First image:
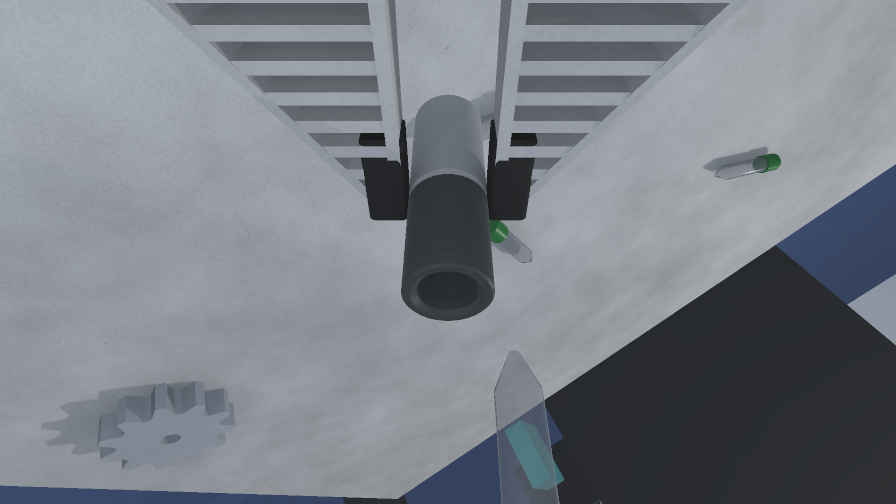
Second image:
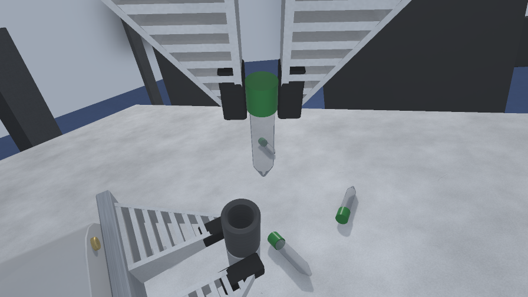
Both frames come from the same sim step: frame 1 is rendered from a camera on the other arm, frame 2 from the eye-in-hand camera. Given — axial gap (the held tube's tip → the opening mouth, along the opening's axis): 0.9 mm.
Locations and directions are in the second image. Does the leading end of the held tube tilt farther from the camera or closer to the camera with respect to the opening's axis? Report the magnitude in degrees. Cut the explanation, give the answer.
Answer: Farther, 0.9 deg
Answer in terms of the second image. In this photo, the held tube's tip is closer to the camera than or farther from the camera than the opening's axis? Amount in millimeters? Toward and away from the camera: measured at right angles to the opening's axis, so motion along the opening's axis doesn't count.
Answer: Farther, 18.0 mm
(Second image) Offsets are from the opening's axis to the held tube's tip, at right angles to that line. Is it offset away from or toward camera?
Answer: Away
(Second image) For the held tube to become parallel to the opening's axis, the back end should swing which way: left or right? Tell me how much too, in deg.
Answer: Right, 1.7 deg
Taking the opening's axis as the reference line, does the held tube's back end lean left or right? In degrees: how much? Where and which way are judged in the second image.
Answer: Left, 1.7 deg
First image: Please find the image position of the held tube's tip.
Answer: (514, 353)
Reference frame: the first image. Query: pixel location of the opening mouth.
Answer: (448, 295)
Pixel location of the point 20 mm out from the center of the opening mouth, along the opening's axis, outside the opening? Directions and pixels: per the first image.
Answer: (448, 418)
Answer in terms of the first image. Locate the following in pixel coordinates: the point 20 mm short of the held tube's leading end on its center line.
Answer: (526, 466)
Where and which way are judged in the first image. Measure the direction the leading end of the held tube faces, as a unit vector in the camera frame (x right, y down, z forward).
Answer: [0.00, -0.72, 0.69]
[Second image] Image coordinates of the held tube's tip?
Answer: (263, 174)
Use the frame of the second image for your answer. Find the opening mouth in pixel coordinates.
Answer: (240, 214)
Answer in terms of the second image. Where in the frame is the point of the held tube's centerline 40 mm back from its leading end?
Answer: (261, 96)
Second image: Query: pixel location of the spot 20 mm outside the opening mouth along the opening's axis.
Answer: (237, 182)
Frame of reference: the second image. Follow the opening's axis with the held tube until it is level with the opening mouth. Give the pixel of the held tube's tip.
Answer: (263, 176)
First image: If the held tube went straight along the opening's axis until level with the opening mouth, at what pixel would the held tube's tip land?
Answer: (513, 349)
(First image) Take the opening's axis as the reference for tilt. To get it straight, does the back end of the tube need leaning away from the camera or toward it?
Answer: Away from the camera
